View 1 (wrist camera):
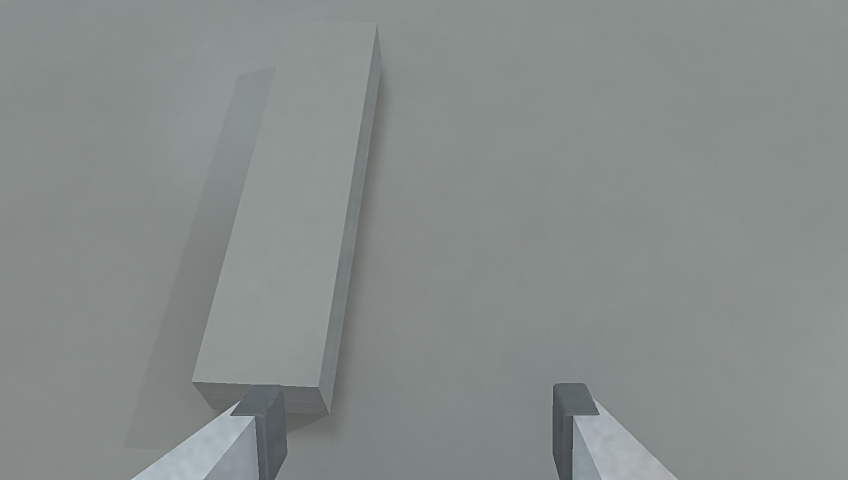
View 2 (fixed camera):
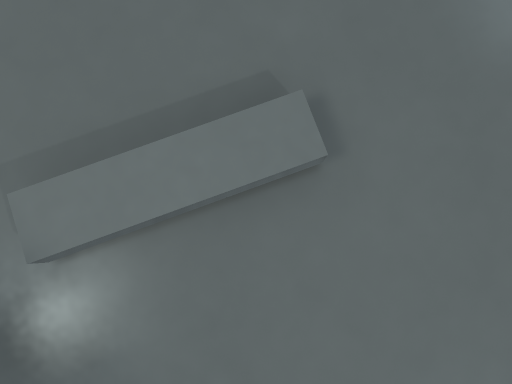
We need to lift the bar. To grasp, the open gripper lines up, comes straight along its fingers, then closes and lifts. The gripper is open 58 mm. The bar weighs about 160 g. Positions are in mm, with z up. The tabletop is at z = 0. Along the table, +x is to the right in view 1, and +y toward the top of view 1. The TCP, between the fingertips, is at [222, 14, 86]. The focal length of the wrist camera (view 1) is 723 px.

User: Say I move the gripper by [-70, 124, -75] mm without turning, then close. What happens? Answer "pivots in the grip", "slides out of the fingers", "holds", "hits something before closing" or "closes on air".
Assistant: hits something before closing
